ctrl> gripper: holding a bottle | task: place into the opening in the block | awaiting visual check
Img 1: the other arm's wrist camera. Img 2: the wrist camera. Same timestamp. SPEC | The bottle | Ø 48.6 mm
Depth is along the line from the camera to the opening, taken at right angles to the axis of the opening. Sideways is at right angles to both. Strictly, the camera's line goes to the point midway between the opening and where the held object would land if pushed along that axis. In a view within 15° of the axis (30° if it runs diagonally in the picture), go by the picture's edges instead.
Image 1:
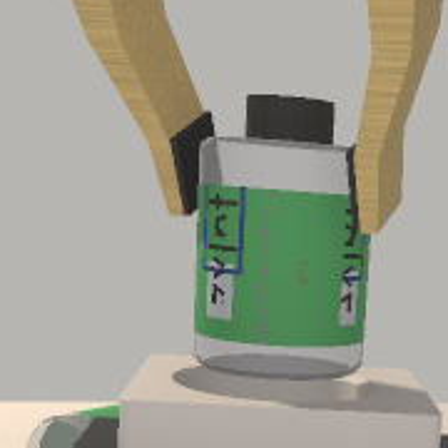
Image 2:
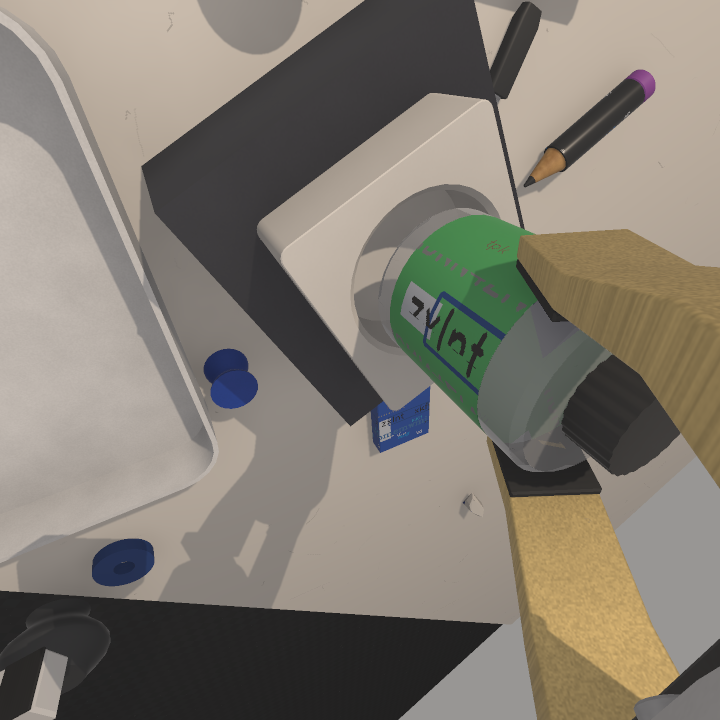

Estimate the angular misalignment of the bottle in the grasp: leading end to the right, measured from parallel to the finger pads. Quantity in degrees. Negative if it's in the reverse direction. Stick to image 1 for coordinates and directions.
0

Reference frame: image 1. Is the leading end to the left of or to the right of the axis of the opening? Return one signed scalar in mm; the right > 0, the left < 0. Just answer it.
0.3
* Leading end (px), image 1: (278, 366)
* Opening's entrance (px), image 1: (276, 381)
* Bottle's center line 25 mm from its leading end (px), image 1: (282, 279)
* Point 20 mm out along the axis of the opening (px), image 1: (280, 312)
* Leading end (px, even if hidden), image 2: (441, 283)
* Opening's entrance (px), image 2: (432, 278)
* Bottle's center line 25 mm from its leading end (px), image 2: (492, 317)
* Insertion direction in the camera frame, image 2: [-0.43, -0.53, 0.73]
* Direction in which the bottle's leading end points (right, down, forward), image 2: [-0.43, -0.52, 0.74]
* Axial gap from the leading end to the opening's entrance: 4.3 mm
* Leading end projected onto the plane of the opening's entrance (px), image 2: (434, 277)
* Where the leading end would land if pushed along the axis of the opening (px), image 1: (277, 380)
